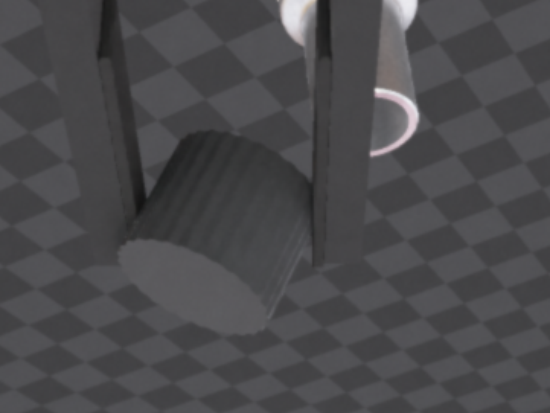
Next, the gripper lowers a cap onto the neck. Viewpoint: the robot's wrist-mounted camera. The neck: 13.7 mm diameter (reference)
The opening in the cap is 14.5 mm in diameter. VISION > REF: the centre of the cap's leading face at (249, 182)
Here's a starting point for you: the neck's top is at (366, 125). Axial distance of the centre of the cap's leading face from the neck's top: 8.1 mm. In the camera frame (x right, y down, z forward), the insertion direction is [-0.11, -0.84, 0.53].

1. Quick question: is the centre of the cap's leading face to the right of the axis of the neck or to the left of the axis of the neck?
Left
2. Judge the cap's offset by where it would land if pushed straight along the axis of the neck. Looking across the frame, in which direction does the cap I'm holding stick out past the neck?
To the left.
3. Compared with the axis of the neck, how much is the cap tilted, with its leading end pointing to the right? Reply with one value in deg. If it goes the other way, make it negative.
29
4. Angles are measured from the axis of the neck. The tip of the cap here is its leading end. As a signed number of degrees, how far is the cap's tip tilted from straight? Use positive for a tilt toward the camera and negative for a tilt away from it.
+3°
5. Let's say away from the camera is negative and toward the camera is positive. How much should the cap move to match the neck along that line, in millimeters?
-1 mm
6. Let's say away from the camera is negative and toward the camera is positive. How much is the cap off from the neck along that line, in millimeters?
+1 mm
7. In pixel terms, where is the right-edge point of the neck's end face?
(418, 119)
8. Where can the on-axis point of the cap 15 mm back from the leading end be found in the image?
(197, 279)
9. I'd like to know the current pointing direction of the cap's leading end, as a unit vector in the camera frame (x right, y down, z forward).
[0.38, -0.82, 0.44]
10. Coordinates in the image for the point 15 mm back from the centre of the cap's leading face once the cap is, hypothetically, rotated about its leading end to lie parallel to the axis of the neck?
(257, 282)
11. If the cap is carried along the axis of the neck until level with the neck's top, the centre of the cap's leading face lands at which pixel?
(244, 131)
